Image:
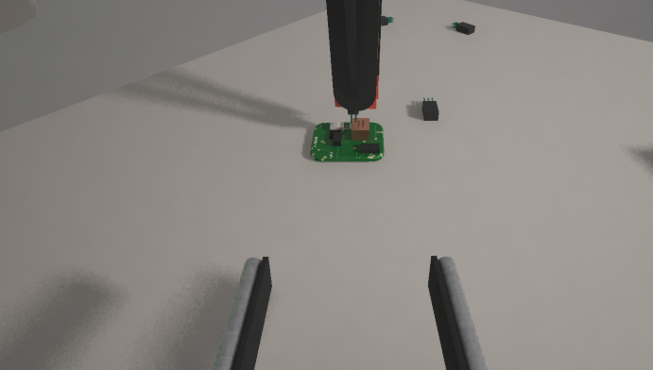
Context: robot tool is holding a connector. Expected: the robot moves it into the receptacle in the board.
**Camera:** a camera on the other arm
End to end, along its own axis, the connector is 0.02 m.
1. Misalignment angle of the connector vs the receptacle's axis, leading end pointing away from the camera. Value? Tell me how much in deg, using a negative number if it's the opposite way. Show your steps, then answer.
Leading end at (353, 119)
10 mm back along its center line: (353, 104)
If it were straight, that would be at (353, 104)
The difference has a component of 0.3 px towards the camera
At about 0.92 px/mm, that's 0.3 / 0.92 = 0.3 mm
Its rear end leans asin(0.3 / 10) = 2° that way, so its leading end points away from the camera
Answer: 2

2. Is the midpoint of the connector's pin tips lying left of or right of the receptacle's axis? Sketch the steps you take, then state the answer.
Leading end at (353, 119), receptacle at (360, 123)
Gap along the axis ≈ 2.5 mm
Pushed straight in, it lands at (353, 123)
Its miss has a component of 6.9 px left
Scale that way ≈ 1.75 px/mm
Offset = 6.9 / 1.75 = 3.9 mm
Answer: left

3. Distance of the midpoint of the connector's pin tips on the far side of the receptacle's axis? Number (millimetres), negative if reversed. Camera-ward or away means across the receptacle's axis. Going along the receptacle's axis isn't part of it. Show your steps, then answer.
Leading end at (353, 119), receptacle at (360, 123)
Gap along the axis ≈ 2.5 mm
Pushed straight in, it lands at (353, 123)
Its miss has a component of 0.6 px away from the camera
Scale that way ≈ 0.96 px/mm
Offset = 0.6 / 0.96 = 0.6 mm
Answer: 0.6
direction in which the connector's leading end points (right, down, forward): [0.02, 0.77, 0.63]
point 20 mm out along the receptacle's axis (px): (360, 92)
